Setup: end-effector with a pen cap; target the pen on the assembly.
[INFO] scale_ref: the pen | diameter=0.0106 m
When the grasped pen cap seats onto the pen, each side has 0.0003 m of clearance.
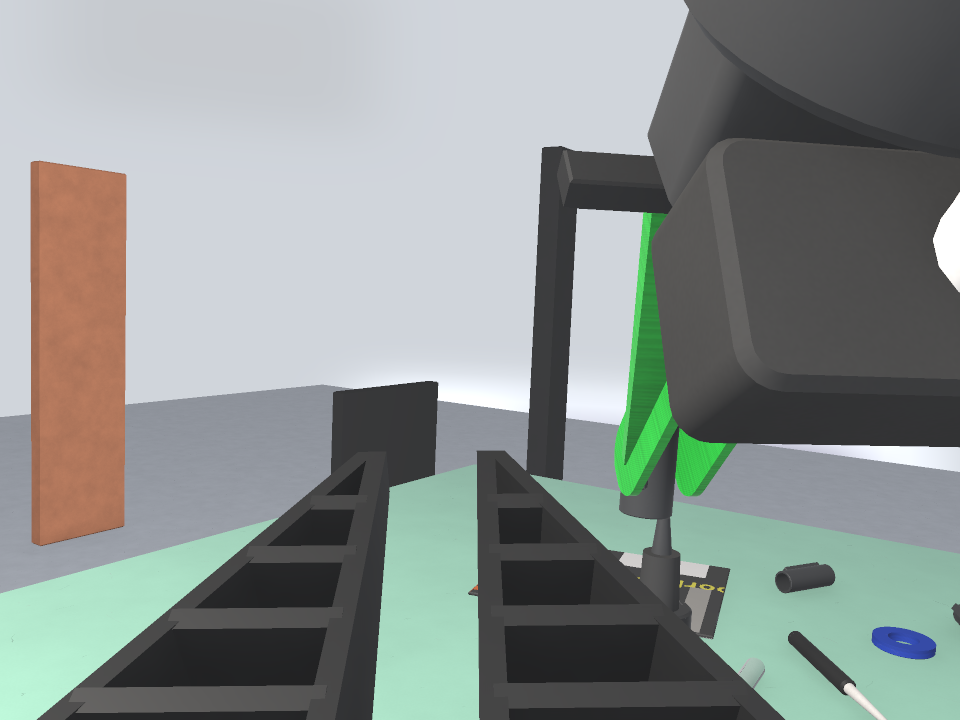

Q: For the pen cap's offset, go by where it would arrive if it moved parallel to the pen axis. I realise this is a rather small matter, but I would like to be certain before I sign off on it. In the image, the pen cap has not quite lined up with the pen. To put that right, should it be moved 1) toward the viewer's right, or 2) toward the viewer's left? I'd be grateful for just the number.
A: 1
